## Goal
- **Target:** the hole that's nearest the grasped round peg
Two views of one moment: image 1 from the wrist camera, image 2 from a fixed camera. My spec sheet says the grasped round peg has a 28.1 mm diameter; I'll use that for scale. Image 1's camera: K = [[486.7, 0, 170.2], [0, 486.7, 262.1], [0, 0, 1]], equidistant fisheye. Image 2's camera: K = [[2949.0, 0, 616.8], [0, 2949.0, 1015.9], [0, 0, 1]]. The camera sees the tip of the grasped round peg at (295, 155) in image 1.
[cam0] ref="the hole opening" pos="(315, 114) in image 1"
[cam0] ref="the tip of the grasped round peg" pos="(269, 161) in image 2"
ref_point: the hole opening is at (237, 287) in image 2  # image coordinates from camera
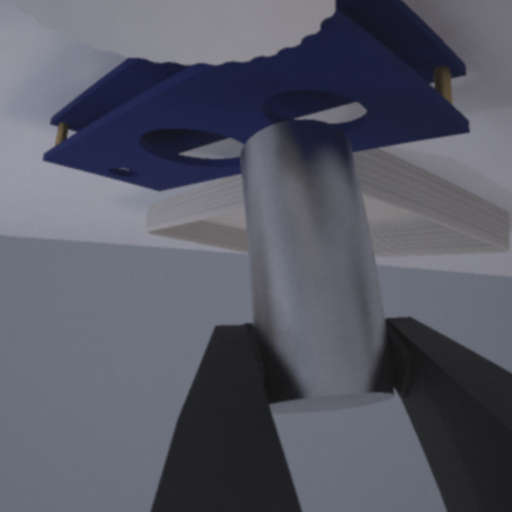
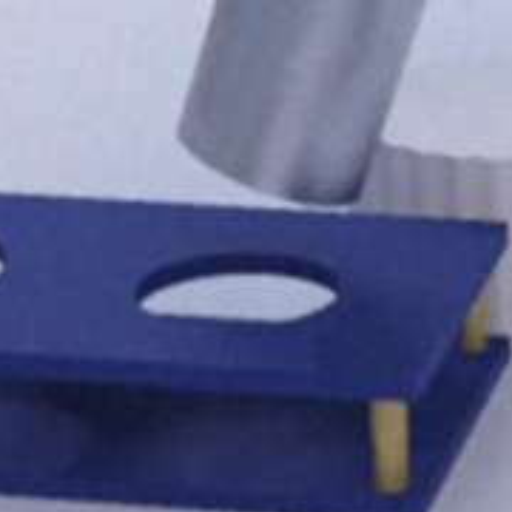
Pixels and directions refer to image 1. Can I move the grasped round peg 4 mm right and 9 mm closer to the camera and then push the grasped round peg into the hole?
No. That move goes the wrong way. Tilt the grasped round peg's tail end 12° left and 17° farther from the camera, pivoting on its leading end. Shift the grasped round peg 4 mm right and 9 mm farther from the camera. Then guide it straight in.

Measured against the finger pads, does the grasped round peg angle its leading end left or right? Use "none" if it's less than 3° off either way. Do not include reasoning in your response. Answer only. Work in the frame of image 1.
none
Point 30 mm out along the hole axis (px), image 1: (306, 220)
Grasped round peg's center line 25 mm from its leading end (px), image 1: (309, 245)
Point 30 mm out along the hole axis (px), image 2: (222, 79)
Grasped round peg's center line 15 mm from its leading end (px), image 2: (300, 63)
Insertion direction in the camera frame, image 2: [0.00, 0.83, 0.56]
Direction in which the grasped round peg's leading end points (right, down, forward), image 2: [-0.36, 0.78, 0.52]
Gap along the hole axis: 16 mm
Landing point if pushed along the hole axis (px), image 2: (276, 266)
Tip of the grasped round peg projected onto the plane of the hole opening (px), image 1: (300, 99)

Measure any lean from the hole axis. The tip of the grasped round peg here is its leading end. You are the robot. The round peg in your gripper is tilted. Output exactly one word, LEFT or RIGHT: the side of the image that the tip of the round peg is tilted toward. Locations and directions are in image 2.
LEFT
